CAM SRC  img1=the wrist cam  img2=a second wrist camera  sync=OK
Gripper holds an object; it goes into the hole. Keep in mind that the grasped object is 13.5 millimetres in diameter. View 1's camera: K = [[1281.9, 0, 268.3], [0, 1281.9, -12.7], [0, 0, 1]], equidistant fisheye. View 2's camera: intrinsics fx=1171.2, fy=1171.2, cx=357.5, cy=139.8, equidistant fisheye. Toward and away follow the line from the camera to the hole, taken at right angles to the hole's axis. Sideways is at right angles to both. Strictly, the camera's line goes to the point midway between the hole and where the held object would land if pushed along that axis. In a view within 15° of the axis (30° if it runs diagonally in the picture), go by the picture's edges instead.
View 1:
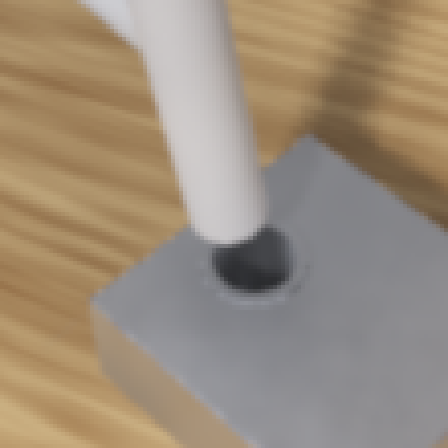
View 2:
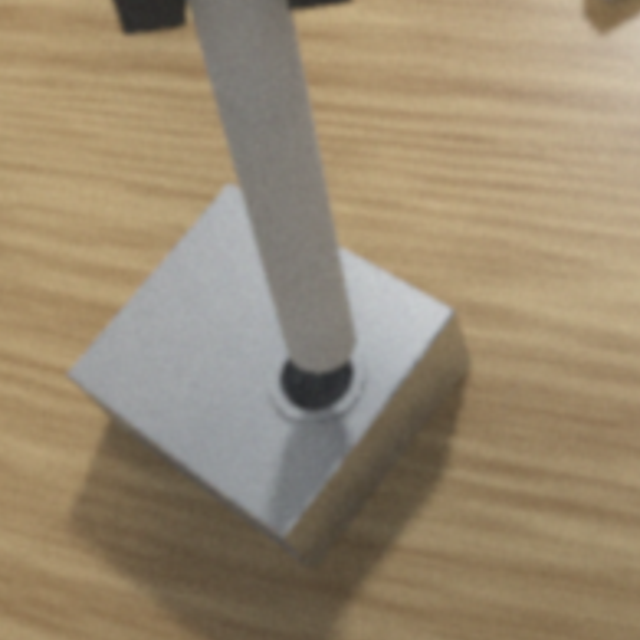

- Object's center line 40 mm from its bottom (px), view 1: (192, 63)
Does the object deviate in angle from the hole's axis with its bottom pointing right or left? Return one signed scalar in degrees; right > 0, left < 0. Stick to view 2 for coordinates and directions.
-9
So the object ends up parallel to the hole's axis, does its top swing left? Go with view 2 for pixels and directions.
Yes
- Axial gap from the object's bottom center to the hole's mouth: 13.8 mm
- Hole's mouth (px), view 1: (254, 258)
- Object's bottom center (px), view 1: (228, 210)
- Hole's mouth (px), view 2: (316, 376)
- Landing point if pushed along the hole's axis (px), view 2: (338, 371)
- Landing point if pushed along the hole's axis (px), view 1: (229, 258)
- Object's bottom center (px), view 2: (321, 341)
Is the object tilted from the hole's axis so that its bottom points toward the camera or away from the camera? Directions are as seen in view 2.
Toward
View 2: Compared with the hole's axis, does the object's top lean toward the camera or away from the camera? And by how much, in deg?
Away, 3°
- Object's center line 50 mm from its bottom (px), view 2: (278, 165)
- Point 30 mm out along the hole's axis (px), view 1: (255, 147)
